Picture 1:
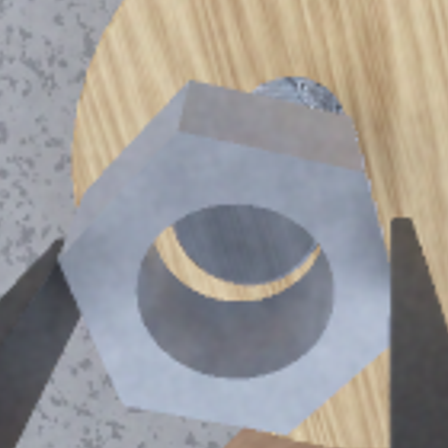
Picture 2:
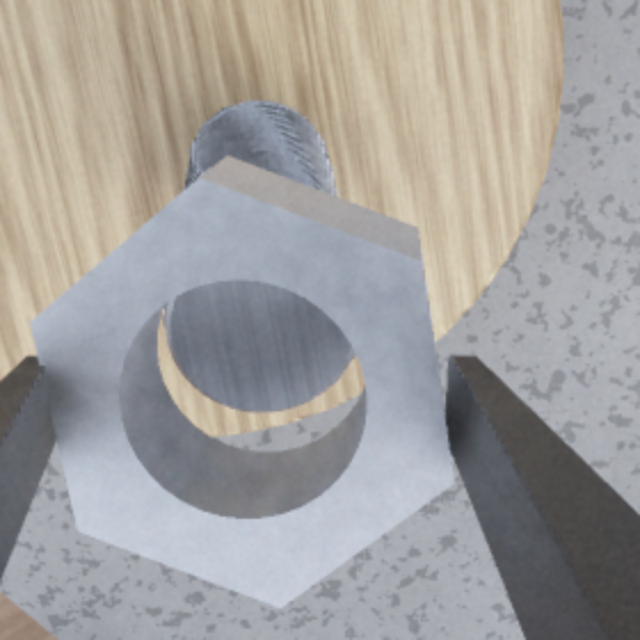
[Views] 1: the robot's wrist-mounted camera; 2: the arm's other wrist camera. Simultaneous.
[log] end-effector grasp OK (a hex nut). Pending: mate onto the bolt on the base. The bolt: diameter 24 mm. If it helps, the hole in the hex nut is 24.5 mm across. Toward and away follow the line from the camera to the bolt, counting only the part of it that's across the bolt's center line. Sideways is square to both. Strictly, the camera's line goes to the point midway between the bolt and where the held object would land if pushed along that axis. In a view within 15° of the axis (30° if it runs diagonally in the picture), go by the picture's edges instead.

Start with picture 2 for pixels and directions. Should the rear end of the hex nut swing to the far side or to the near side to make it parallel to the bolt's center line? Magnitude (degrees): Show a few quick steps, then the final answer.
Leading end at (263, 349)
20 mm back along its center line: (242, 401)
If it were straight, that would be at (265, 434)
The difference has a component of 31.7 px to the near side
At about 8.98 px/mm, that's 31.7 / 8.98 = 3.5 mm
Its rear end leans asin(3.5 / 20) = 10° that way, so its leading end points to the far side
Final answer: 10 degrees to the far side

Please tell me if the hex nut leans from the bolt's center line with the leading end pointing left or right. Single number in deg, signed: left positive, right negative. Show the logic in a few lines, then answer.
Leading end at (263, 349)
20 mm back along its center line: (242, 401)
If it were straight, that would be at (265, 434)
The difference has a component of 22.1 px left
At about 10.15 px/mm, that's 22.1 / 10.15 = 2.2 mm
Its rear end leans asin(2.2 / 20) = 6° that way, so its leading end points right
Final answer: -6

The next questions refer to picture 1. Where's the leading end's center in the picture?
(238, 224)

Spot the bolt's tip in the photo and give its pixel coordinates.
(245, 212)

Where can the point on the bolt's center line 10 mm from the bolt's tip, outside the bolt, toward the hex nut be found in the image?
(234, 231)

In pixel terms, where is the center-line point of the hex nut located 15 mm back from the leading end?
(236, 274)

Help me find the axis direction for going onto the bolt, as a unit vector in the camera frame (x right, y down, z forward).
[-0.02, -0.35, 0.93]

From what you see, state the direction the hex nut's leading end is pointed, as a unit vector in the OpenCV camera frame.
[-0.14, -0.50, 0.85]

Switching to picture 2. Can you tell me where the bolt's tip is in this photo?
(262, 329)

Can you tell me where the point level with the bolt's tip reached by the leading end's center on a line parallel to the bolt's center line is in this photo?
(262, 327)

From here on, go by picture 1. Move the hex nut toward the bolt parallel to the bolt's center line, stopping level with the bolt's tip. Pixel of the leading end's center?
(245, 213)

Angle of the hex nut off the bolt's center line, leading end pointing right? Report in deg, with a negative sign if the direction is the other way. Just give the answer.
-11

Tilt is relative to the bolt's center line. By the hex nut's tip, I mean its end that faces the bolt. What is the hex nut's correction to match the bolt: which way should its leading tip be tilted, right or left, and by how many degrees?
Right, 11 degrees
